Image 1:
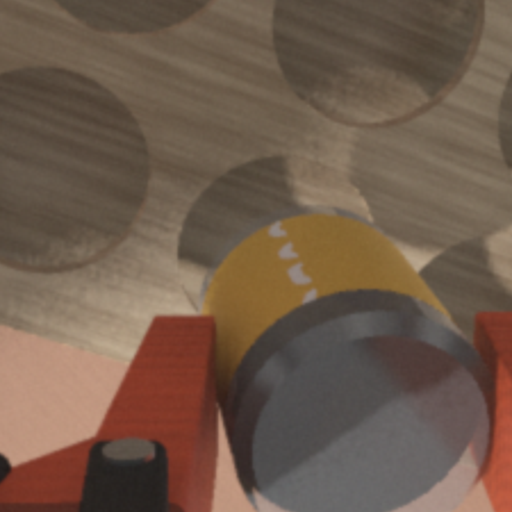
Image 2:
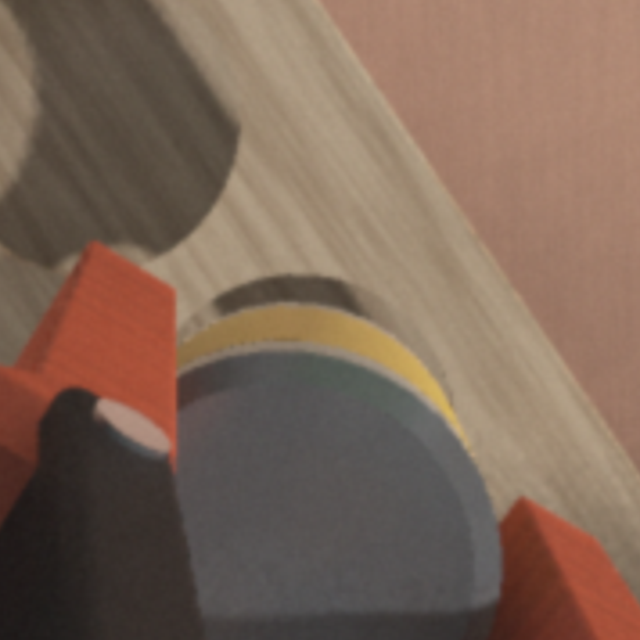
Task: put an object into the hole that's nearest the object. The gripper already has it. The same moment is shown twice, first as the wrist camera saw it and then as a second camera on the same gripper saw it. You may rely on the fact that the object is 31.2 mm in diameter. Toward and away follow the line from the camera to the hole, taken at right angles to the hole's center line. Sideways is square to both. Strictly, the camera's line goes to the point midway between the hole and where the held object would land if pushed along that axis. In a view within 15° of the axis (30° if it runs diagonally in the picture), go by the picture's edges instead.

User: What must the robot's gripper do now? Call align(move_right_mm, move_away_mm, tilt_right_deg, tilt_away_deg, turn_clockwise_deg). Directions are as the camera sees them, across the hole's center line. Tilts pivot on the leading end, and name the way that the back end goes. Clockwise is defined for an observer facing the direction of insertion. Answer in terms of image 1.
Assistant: align(-0.1, 0.3, 0, 0, 0)
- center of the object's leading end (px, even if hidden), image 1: [302, 303]
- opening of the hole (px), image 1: [277, 253]
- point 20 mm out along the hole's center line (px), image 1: [301, 301]
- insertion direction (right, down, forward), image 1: [-0.13, -0.42, 0.90]
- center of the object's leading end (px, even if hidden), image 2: [291, 466]
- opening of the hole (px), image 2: [296, 429]
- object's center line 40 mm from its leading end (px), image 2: [280, 566]
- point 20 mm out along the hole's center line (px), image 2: [292, 461]
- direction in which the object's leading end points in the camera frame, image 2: [0.13, -0.15, 0.98]
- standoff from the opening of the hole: 21.2 mm
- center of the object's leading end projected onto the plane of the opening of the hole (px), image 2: [295, 431]
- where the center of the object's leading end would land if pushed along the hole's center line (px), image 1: [277, 252]
